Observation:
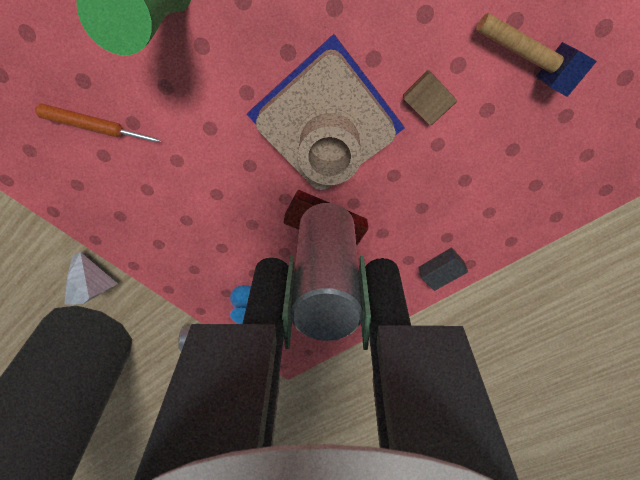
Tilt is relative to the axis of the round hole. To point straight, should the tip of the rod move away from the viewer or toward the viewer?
toward
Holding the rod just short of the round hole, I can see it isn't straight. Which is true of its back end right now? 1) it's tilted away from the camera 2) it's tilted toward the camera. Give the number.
2
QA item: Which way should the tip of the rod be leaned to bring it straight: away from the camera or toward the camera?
The tip should be leaned 3° toward the camera.
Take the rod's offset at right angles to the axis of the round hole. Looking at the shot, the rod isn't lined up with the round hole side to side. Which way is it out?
Left
